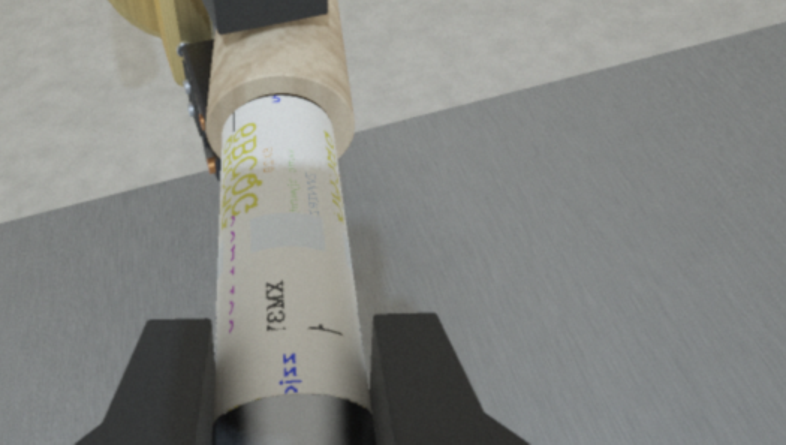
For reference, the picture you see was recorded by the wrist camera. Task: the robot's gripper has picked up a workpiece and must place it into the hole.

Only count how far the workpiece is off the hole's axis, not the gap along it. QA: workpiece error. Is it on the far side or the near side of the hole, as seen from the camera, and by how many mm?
Near side, 7.8 mm
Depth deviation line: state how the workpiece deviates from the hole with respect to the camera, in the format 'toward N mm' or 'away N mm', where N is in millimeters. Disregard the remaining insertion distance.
toward 7.8 mm
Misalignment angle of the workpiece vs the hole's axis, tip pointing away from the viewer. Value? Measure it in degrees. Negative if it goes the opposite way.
-1
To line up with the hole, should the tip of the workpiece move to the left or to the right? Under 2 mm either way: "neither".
neither
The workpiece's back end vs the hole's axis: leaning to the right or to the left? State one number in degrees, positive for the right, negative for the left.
2
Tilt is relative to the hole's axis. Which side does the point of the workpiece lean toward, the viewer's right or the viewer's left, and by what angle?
The viewer's left, 2°
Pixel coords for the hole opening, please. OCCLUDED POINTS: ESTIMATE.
x=280, y=131
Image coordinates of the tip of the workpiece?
x=277, y=134
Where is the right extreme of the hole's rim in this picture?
x=331, y=130
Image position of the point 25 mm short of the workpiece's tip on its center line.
x=283, y=247
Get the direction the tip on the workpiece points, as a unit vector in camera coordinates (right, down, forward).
[-0.06, -0.67, 0.74]
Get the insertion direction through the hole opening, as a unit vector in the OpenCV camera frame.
[-0.03, -0.66, 0.75]
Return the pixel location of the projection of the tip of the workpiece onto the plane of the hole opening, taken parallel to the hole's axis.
x=277, y=103
